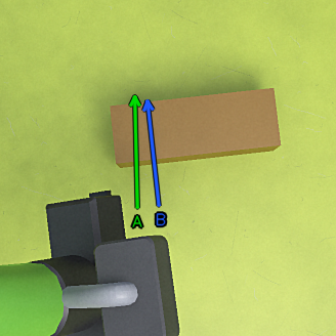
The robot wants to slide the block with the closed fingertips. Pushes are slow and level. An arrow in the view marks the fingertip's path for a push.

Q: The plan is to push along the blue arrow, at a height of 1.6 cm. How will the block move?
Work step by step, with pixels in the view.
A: The push goes from (158, 205) to (147, 101).
In the view, it goes mostly up.
The center of mass is at (194, 129).
The push's line passes left of the center of mass.
Pushing up, left of the center of mass, turns it clockwise.
Answer: It slides, and turns clockwise by about 45° (seen from above).
